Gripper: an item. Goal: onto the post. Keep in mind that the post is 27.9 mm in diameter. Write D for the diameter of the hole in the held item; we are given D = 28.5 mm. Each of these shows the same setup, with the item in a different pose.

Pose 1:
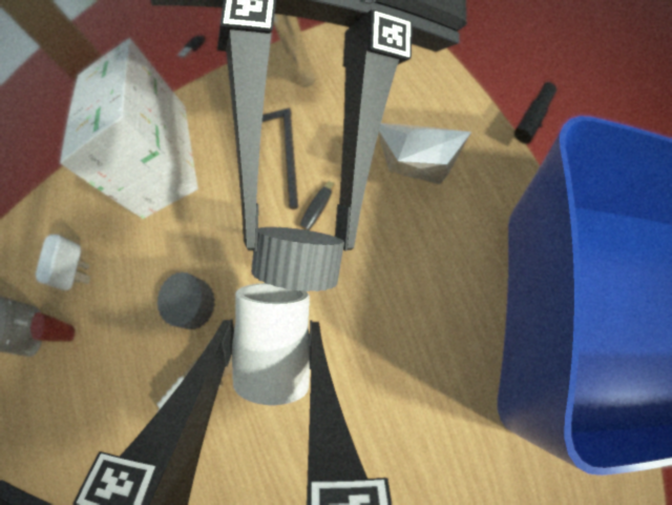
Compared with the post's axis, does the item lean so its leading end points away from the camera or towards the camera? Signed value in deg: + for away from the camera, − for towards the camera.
1
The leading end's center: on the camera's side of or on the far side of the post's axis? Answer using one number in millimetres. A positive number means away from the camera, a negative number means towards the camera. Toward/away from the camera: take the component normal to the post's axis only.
2.0
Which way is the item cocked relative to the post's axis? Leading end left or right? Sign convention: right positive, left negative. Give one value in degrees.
-5
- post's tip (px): (272, 292)

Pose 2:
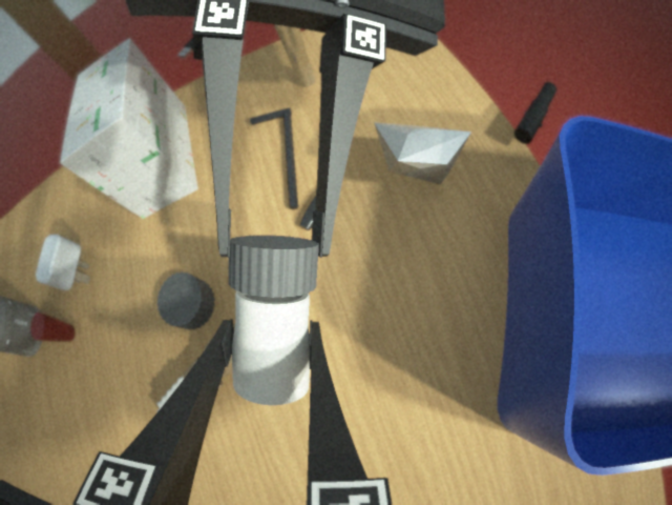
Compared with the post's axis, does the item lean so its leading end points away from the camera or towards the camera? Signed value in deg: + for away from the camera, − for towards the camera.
0
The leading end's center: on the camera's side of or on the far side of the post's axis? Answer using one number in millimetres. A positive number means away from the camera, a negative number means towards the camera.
0.1
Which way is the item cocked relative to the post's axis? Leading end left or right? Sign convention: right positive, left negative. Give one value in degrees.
0
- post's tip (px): (272, 292)

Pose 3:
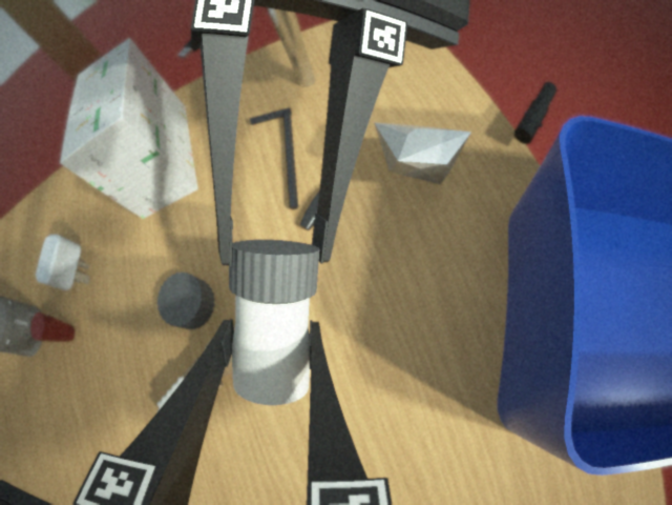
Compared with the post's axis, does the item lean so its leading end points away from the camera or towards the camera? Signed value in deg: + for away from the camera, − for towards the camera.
0
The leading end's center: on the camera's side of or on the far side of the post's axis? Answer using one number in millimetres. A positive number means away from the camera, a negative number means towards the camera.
0.0
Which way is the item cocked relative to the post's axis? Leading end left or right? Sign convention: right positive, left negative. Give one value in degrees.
0
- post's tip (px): (272, 292)

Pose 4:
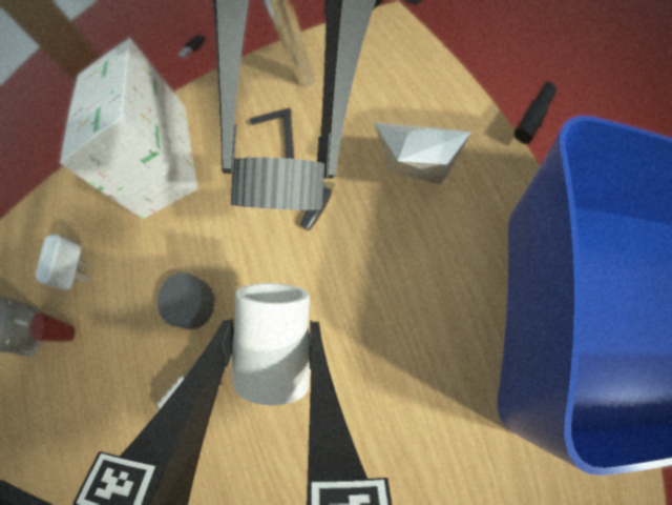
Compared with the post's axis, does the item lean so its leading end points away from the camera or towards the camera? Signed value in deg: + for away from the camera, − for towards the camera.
0
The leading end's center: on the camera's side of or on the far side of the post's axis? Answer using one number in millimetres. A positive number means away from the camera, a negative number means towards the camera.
0.0
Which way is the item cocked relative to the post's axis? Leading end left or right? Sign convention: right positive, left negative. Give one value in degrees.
0
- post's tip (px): (272, 292)

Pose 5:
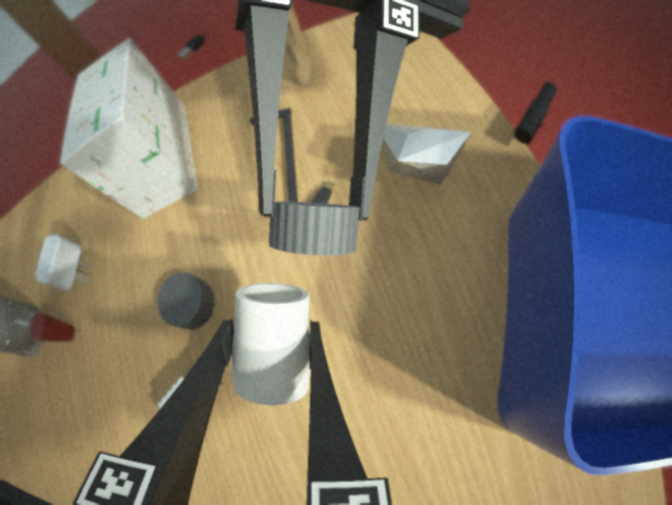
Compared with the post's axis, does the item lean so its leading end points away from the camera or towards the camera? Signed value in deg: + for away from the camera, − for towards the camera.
0
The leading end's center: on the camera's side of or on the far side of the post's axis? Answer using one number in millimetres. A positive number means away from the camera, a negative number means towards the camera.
3.6
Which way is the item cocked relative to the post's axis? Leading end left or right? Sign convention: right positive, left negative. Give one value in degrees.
0
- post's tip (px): (272, 292)

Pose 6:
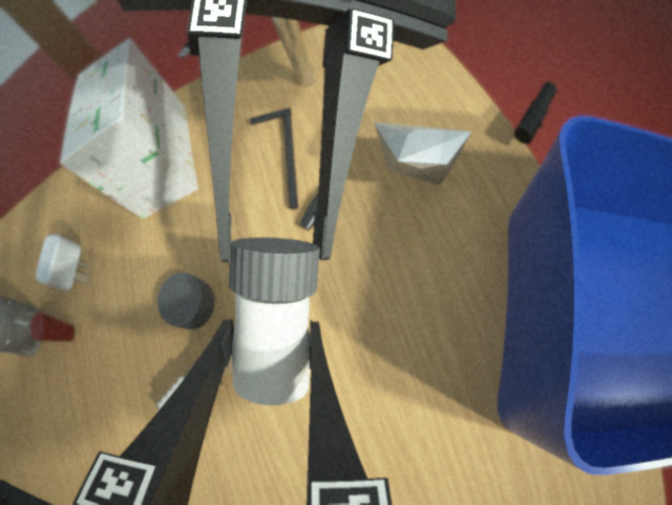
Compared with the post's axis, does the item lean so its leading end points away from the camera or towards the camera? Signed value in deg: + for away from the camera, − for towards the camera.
1
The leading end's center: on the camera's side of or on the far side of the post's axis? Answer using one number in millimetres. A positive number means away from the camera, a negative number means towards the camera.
0.0
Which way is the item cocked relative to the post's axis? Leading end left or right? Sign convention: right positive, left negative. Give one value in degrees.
-1
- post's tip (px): (272, 292)

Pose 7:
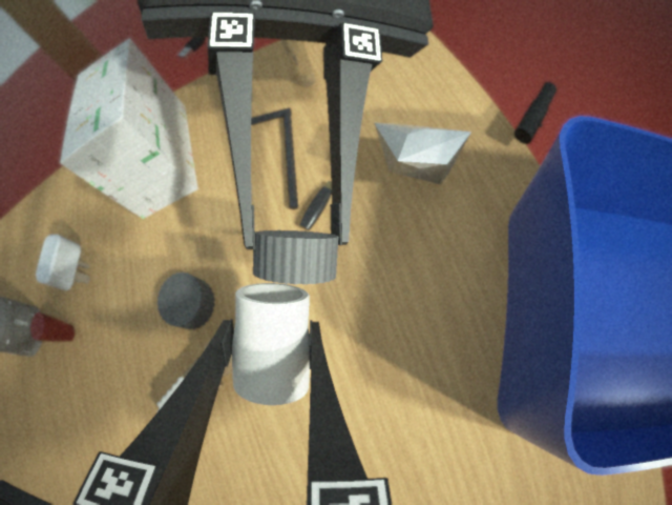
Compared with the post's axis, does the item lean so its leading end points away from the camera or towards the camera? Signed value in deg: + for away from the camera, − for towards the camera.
-2
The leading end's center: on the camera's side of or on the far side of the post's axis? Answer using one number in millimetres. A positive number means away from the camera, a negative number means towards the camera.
7.7
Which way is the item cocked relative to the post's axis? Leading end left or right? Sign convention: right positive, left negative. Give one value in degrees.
0
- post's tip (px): (272, 292)

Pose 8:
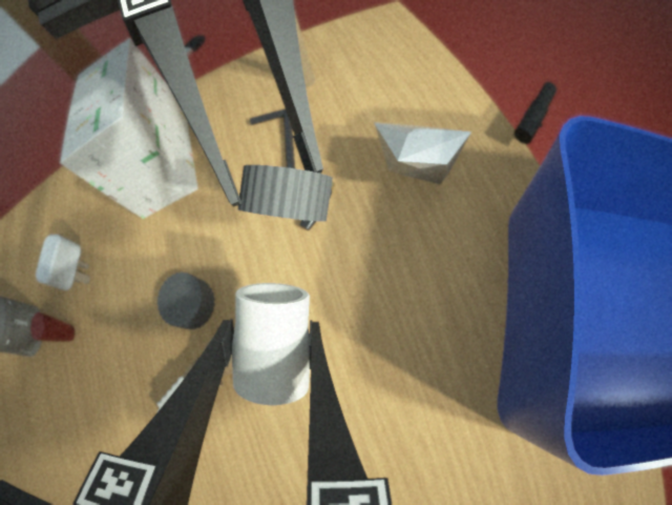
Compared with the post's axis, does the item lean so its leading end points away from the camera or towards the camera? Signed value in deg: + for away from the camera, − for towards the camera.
-2
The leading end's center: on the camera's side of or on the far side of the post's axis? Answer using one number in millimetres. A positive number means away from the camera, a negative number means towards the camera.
2.2
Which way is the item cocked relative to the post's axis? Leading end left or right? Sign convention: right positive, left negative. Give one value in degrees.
-5
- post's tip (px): (272, 292)
